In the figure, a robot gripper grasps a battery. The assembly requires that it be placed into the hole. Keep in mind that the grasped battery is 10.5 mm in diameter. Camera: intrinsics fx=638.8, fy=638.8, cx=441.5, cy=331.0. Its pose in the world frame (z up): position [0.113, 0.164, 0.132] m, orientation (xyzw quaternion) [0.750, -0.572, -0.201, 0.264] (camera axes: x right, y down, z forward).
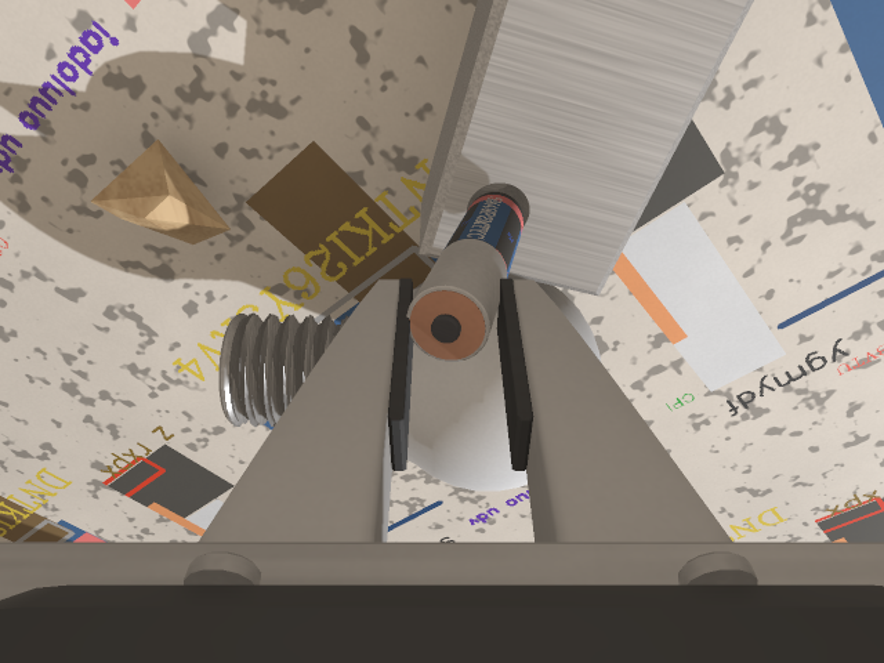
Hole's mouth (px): (498, 212)
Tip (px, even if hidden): (495, 219)
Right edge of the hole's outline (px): (529, 207)
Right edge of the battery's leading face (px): (523, 216)
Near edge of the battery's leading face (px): (493, 192)
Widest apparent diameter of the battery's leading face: 55 px
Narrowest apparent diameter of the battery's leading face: 53 px
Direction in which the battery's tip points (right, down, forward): [0.21, -0.45, 0.87]
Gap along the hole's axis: 3.2 mm
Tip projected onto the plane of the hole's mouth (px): (494, 211)
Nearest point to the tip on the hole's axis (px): (499, 220)
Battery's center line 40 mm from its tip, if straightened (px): (515, 366)

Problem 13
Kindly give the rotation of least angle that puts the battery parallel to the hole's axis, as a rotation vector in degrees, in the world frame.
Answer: [15, -8, 0]

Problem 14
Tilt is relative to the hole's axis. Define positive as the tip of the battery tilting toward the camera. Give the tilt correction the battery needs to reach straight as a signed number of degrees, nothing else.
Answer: 13

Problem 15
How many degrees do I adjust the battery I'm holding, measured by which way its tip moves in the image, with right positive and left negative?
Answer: -10°

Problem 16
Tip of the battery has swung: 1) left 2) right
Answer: 2

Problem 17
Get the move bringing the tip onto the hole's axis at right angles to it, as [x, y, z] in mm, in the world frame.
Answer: [0.0, -0.7, 0.0]

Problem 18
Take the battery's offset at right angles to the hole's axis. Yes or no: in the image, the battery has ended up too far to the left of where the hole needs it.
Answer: Yes

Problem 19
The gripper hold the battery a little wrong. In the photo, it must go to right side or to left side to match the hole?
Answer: Right side
